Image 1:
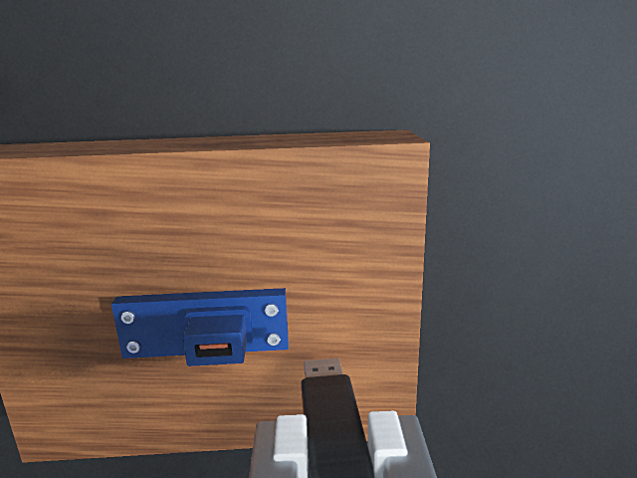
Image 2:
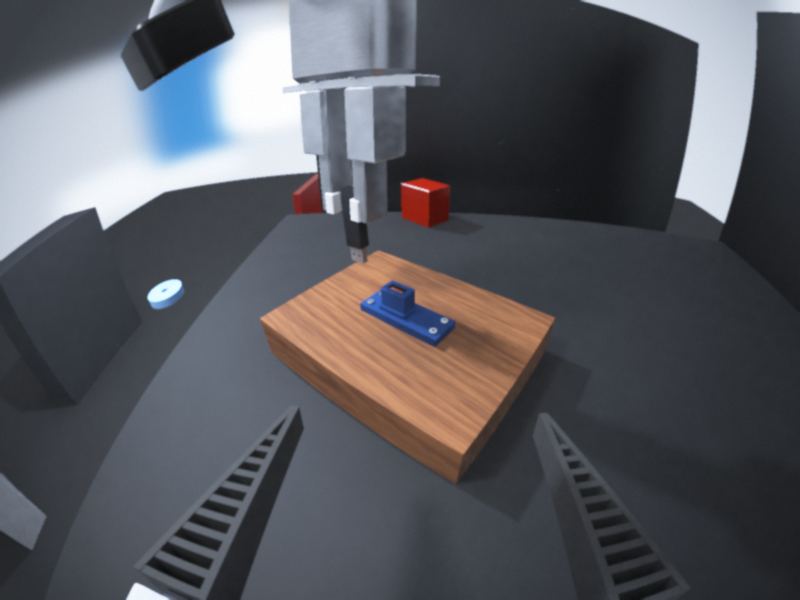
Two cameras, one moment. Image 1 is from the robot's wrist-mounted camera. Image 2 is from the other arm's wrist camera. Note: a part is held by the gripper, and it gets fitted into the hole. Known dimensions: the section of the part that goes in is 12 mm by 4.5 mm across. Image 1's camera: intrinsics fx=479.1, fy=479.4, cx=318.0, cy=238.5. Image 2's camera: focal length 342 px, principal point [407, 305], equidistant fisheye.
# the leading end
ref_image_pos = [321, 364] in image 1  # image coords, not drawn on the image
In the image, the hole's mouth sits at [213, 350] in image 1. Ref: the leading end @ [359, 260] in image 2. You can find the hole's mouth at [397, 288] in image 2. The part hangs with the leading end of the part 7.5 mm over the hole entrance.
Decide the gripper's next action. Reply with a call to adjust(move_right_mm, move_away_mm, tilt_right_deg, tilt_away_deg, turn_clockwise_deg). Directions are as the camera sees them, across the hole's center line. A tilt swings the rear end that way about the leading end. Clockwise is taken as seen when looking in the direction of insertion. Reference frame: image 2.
adjust(24.5, -28.2, 2, -2, 0)
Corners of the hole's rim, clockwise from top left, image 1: [194, 344], [231, 342], [232, 355], [196, 357]
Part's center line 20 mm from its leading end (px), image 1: [328, 403]
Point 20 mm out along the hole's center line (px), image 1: [203, 386]
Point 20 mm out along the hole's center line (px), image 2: [396, 261]
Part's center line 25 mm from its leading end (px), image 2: [355, 228]
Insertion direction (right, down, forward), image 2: [0.01, 0.81, 0.59]
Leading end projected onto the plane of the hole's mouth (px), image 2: [360, 269]
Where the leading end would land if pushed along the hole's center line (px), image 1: [320, 352]
